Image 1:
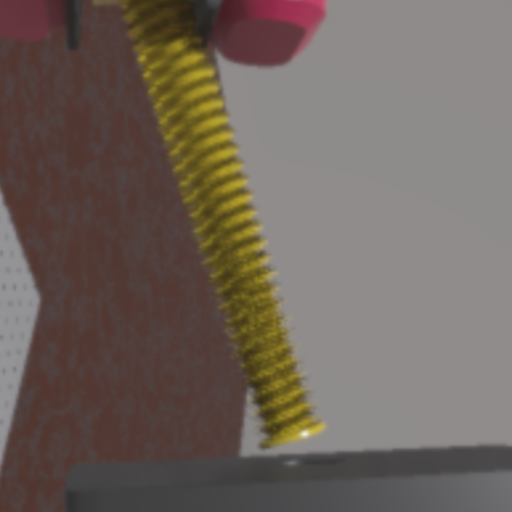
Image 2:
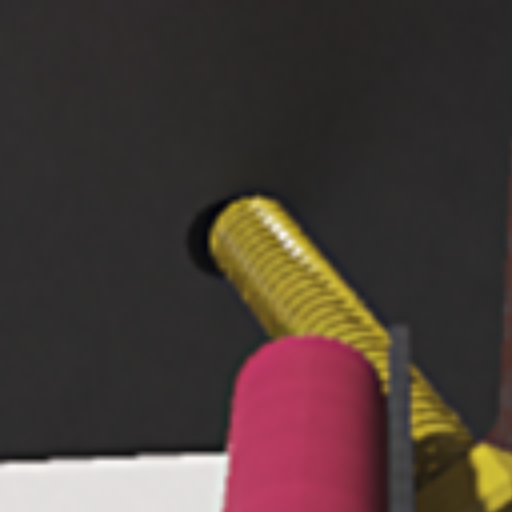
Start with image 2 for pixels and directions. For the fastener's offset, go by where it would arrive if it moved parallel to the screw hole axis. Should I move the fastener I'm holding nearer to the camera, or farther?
I should move it farther.
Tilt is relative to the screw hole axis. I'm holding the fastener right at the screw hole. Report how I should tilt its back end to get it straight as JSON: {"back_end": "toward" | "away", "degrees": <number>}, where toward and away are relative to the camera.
{"back_end": "toward", "degrees": 3}
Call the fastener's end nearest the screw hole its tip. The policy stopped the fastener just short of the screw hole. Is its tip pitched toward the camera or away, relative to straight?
Its tip is pitched toward the camera.
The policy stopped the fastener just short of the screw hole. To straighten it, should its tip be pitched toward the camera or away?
Its tip should be pitched away from the camera.
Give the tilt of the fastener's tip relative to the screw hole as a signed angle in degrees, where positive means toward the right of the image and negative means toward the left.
-15°
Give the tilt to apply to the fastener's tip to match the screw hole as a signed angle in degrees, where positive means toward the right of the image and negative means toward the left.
+15°
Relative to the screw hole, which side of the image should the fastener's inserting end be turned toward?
Right
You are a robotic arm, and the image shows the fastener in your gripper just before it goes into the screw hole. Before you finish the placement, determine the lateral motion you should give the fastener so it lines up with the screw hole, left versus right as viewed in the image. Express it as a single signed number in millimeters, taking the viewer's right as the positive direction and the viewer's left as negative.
-1 mm
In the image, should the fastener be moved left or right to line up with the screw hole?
Left
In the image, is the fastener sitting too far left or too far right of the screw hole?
Right
